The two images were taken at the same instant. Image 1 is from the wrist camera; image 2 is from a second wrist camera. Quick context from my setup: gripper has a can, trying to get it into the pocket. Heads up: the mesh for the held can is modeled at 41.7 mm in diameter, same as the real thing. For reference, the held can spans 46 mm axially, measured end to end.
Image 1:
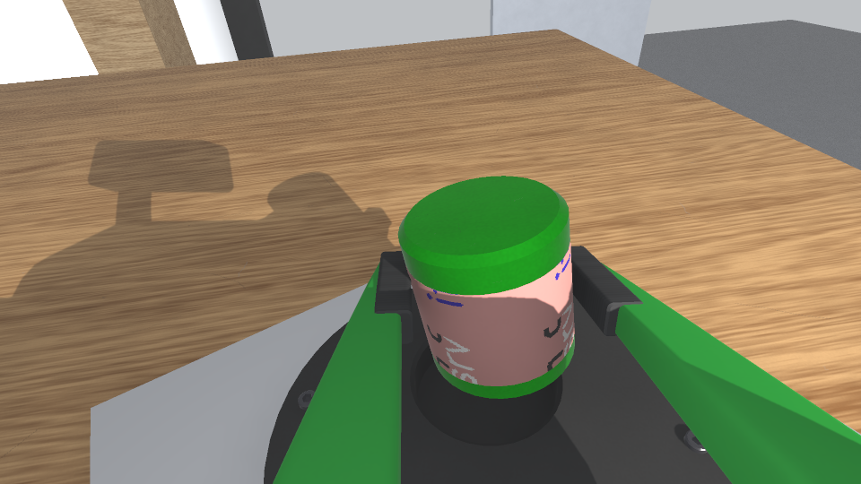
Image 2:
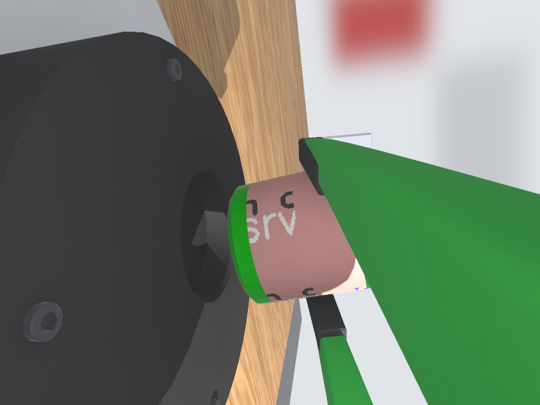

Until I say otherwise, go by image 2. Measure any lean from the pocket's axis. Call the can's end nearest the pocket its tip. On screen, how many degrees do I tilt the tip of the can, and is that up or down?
9°, up
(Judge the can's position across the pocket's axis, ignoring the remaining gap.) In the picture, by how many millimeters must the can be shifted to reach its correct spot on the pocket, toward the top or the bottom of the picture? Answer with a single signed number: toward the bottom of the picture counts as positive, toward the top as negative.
-4 mm
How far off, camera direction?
3 mm too far from the camera.
